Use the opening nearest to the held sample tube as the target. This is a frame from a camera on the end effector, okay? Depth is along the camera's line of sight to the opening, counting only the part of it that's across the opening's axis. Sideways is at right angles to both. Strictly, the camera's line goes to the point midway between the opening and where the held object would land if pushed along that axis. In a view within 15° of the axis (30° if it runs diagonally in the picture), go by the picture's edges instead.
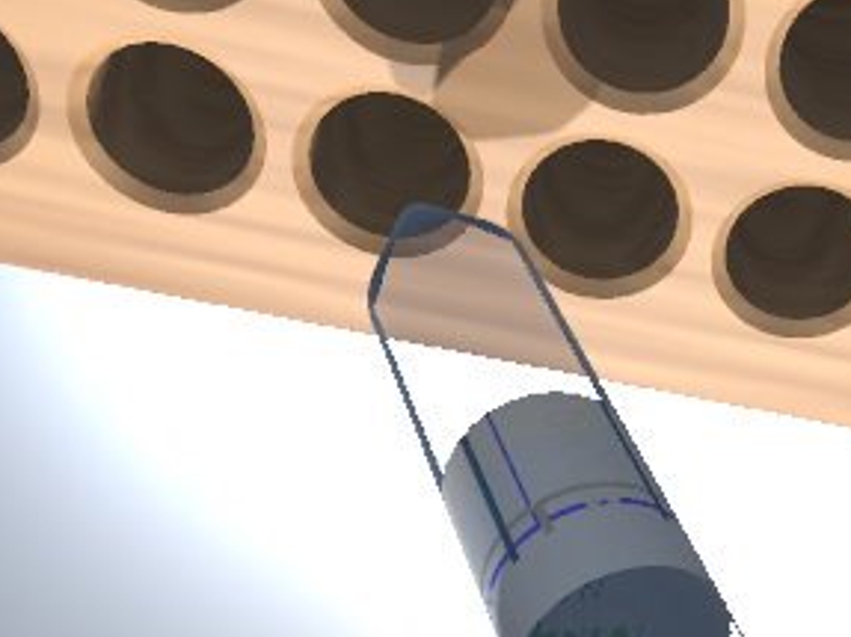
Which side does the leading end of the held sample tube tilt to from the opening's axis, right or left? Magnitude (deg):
Left, 19°

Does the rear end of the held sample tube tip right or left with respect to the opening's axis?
Right

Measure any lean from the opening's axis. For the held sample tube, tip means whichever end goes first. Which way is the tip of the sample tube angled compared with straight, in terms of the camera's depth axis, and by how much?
Away from the camera, 8°

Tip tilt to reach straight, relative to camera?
8° toward the camera.

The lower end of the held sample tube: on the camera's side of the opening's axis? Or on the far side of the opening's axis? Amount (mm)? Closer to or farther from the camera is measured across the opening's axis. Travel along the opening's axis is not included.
Camera's side, 2.3 mm
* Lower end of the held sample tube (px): (418,221)
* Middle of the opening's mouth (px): (388,174)
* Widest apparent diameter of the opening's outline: 167 px
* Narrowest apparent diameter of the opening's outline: 140 px
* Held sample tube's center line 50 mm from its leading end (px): (533,460)
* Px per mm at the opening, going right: 8.2
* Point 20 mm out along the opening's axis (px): (362,258)
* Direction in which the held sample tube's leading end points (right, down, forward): [-0.35, -0.63, 0.69]
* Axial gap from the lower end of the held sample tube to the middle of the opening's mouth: 12.4 mm
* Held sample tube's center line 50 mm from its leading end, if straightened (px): (349,485)
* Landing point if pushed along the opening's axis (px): (431,171)
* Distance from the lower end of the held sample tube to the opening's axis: 5.5 mm
